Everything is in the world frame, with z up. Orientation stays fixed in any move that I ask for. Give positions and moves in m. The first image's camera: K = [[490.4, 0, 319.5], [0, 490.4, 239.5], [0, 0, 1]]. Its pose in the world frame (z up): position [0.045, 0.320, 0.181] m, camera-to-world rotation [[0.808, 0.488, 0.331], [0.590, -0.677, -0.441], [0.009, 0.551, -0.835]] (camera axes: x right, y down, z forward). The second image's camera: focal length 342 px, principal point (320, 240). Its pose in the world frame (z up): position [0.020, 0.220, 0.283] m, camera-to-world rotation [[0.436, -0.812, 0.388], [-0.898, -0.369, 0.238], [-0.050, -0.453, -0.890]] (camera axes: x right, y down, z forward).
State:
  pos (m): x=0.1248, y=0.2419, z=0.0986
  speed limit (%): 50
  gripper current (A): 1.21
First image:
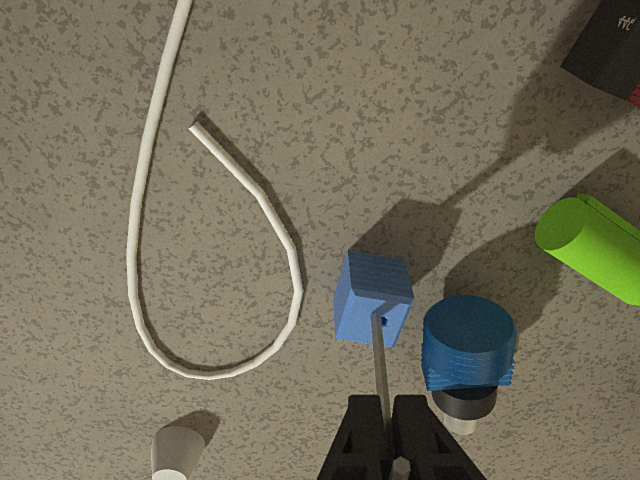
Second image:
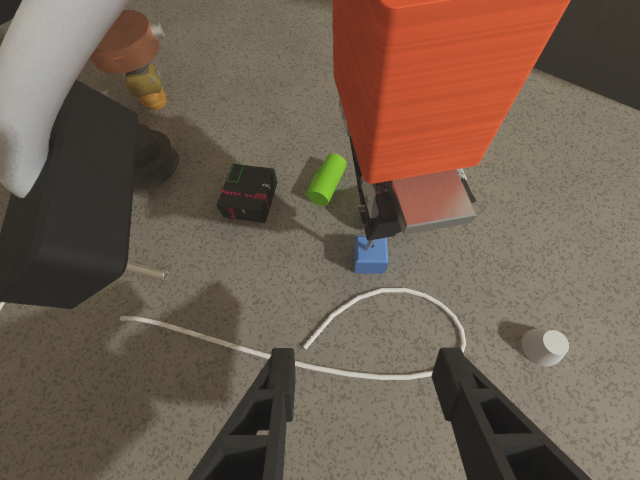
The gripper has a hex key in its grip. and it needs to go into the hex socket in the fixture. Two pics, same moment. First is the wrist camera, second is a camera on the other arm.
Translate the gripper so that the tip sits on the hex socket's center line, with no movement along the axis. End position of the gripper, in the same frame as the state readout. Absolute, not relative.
x=0.1286, y=0.2410, z=0.0986
